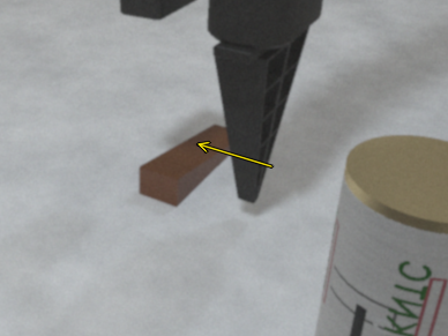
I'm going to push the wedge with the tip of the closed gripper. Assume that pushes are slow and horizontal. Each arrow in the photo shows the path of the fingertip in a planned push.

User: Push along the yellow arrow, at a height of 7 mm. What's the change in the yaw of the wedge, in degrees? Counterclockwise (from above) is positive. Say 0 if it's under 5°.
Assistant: 27
